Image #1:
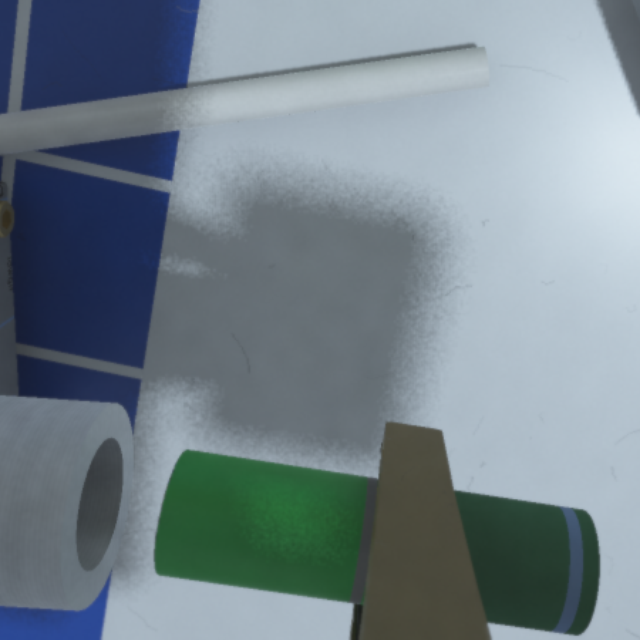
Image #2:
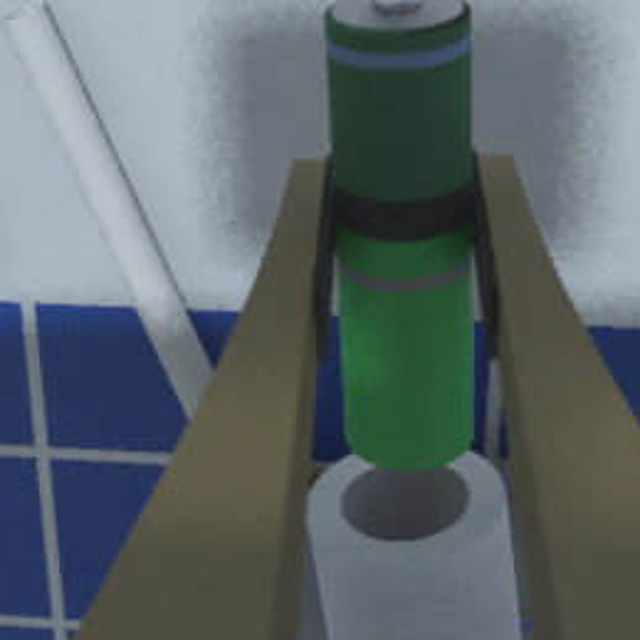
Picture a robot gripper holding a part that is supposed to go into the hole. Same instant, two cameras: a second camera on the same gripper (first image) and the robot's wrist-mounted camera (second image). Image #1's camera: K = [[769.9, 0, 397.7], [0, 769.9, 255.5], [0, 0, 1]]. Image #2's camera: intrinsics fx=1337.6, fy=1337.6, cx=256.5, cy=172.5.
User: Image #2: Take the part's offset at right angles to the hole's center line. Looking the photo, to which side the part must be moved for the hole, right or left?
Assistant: Left
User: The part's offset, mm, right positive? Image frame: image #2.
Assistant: 1 mm
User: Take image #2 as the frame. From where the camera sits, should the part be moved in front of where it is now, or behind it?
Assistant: in front
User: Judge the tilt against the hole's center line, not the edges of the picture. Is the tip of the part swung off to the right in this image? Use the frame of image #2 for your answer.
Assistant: No.
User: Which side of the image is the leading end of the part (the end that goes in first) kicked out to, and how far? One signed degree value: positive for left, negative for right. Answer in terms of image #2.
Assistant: 5°
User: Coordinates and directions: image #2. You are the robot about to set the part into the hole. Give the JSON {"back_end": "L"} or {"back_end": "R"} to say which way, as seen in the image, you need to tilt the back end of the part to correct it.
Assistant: {"back_end": "L"}
